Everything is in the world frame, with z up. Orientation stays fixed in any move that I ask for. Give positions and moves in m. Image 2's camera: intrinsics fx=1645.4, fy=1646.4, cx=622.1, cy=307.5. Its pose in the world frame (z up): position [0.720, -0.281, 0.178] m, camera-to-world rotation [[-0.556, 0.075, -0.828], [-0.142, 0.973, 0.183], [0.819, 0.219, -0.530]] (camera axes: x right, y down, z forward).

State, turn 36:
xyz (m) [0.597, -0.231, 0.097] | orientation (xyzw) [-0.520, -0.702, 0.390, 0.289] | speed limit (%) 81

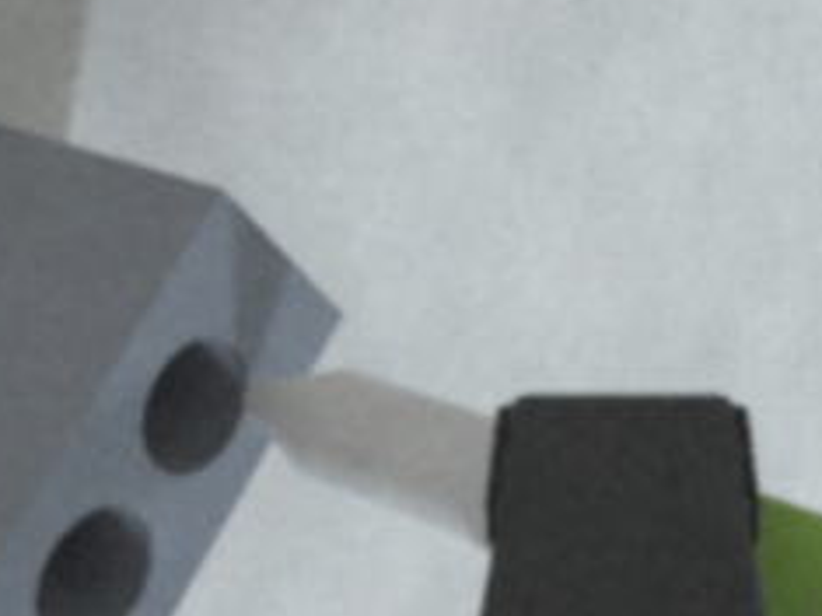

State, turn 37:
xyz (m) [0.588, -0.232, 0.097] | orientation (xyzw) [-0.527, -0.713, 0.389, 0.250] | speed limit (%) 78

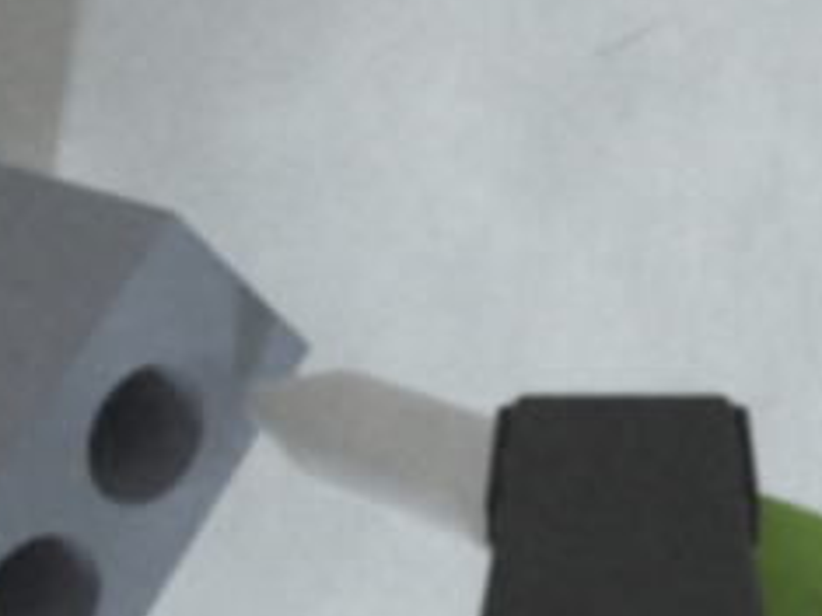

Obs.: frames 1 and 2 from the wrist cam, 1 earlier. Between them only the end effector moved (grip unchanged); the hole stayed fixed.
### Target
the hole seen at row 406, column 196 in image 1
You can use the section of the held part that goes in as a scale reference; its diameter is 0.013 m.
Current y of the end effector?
-0.232
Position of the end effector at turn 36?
[0.597, -0.231, 0.097]
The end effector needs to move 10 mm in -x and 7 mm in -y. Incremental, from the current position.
[-0.010, -0.007, 0.000]
